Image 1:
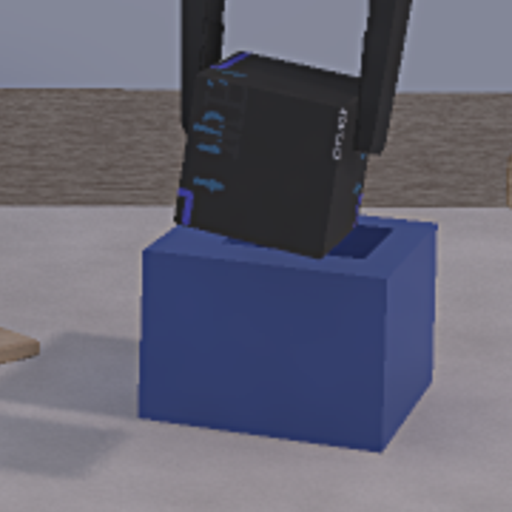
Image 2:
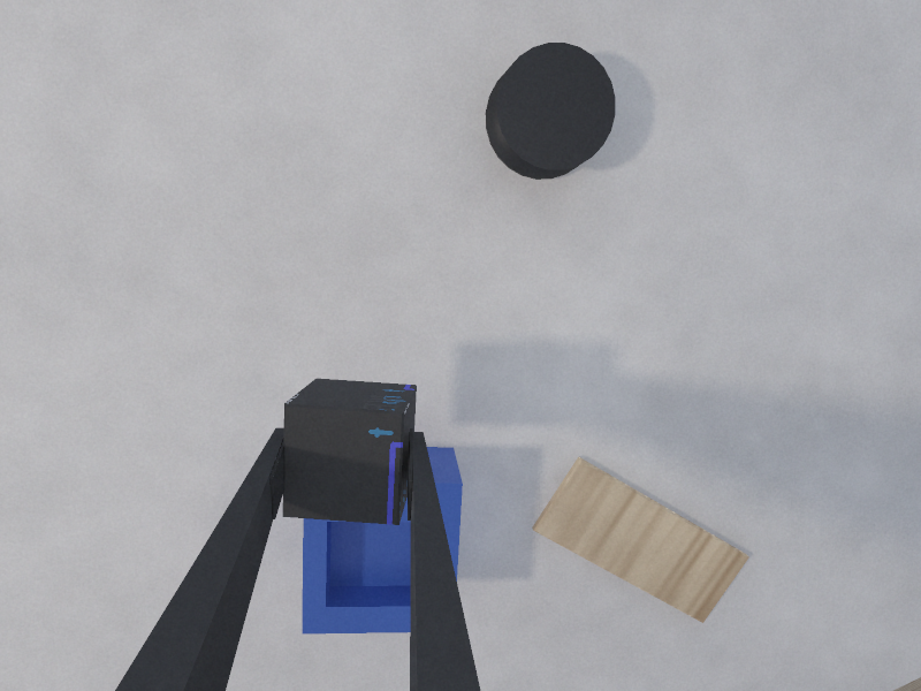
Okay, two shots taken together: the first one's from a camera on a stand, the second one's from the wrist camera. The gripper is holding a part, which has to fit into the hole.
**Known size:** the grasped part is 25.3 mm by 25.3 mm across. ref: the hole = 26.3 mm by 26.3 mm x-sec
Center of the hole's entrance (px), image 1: (309, 235)
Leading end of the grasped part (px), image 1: (266, 226)
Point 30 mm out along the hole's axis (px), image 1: (314, 72)
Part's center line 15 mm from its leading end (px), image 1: (280, 138)
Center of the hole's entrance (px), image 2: (373, 564)
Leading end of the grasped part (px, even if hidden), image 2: (364, 429)
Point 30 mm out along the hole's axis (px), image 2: (367, 633)
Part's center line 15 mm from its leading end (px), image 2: (352, 449)
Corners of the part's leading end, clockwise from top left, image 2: (318, 379), (414, 386), (410, 478), (316, 471)
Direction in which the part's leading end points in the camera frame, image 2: [0.03, -0.16, 0.99]
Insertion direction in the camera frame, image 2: [-0.10, -0.17, 0.98]
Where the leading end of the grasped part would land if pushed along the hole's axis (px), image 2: (367, 417)
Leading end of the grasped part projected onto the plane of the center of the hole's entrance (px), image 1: (264, 292)
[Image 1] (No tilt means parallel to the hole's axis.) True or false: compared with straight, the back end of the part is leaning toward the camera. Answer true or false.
true
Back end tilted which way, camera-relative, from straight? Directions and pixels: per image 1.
Toward the camera.
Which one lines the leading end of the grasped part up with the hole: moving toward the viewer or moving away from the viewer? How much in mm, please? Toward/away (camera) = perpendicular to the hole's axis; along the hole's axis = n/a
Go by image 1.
43 mm away
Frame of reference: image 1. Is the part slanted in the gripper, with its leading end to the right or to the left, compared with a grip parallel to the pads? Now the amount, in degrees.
7° left
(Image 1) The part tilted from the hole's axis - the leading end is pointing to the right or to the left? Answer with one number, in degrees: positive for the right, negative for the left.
-7
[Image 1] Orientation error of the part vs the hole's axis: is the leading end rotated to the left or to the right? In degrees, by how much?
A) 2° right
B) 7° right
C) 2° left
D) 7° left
D
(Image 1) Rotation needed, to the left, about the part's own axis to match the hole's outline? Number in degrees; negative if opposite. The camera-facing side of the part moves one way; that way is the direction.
0
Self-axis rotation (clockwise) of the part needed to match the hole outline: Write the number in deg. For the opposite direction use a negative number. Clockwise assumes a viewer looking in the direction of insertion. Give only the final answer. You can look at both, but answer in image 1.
0
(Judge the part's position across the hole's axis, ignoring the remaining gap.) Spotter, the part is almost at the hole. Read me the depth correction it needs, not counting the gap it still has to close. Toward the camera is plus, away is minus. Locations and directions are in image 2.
-43 mm
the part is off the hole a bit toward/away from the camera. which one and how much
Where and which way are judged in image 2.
toward, 43 mm
